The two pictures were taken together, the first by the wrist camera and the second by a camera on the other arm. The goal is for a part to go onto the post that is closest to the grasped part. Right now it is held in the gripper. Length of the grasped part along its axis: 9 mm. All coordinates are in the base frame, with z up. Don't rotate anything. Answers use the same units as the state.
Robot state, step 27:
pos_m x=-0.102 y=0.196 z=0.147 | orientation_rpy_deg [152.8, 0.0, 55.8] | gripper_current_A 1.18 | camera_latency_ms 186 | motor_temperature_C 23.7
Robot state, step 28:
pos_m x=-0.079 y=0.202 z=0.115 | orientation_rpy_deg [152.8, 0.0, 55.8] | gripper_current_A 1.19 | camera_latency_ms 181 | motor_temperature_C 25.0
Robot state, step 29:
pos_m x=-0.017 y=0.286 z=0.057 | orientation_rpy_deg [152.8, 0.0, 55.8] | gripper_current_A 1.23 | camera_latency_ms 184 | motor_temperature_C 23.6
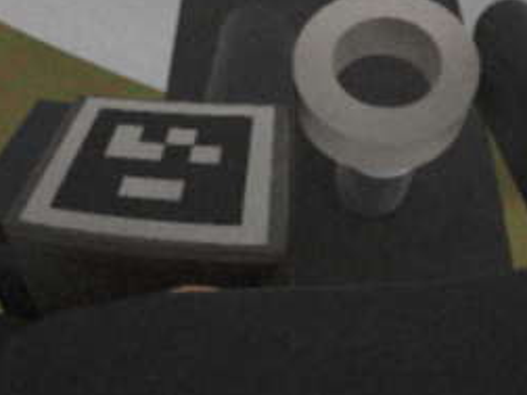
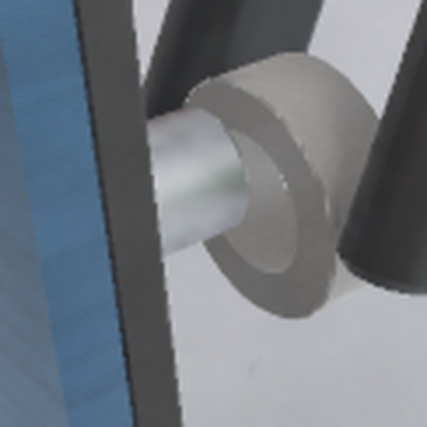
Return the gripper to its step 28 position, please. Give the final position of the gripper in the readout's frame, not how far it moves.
x=-0.079 y=0.202 z=0.115
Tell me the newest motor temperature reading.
23.6 C
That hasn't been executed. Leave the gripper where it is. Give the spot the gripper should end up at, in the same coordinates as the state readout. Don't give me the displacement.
x=-0.017 y=0.286 z=0.057
